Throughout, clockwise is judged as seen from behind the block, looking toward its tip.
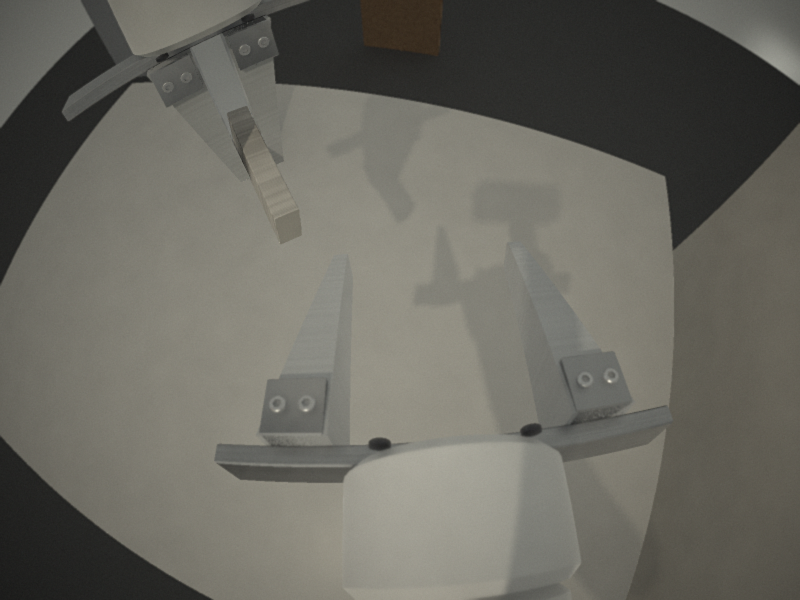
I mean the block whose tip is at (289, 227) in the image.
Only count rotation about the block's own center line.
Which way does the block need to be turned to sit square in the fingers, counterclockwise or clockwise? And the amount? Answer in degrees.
Clockwise, 8°
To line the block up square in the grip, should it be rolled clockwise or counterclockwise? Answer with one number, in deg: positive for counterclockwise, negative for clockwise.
-8
